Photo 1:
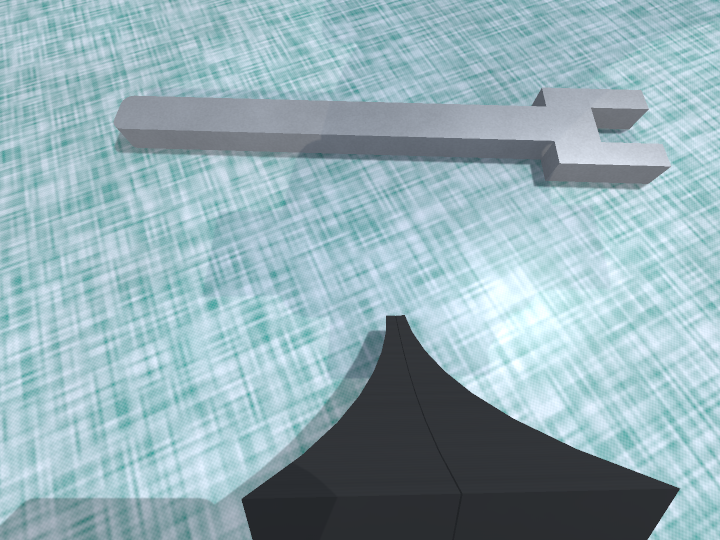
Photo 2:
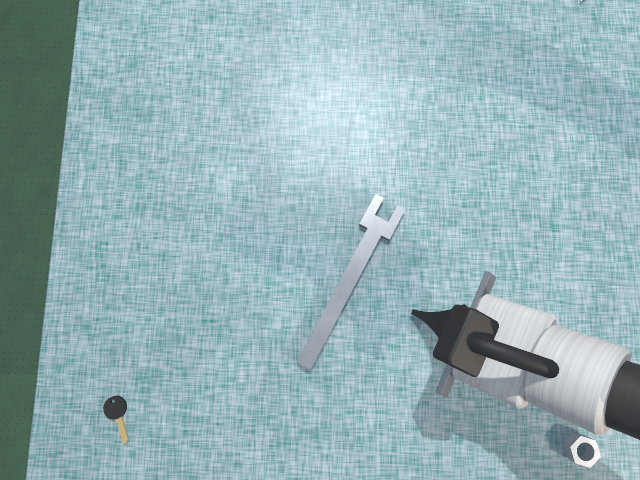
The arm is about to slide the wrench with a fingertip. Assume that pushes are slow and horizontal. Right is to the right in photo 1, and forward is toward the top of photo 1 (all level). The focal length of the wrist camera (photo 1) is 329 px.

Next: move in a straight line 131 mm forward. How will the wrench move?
It slides, and turns clockwise by about 35° (seen from above).
